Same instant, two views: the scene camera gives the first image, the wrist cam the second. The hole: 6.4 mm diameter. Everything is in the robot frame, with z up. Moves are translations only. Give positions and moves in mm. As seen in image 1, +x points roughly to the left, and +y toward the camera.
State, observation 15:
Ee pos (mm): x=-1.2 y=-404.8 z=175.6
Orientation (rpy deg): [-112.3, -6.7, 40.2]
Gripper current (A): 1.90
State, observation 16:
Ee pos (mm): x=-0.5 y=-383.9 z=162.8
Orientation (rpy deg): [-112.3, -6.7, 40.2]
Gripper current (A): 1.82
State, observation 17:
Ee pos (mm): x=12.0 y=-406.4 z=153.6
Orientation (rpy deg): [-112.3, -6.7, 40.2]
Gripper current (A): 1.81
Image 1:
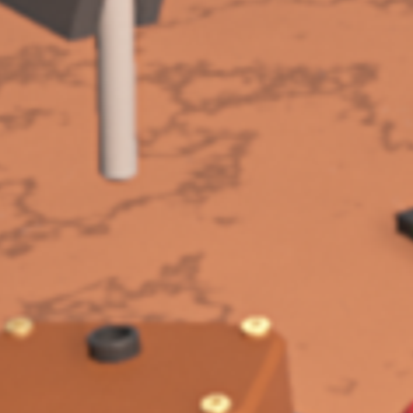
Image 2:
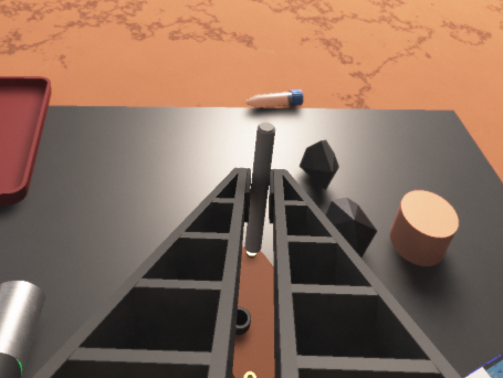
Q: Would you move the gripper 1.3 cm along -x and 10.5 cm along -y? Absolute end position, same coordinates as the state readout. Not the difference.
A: x=-1.0 y=-511.4 z=153.6

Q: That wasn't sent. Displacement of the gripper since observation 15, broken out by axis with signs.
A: x=13.2 y=-1.6 z=-22.0

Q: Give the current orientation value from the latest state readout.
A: [-112.3, -6.7, 40.2]
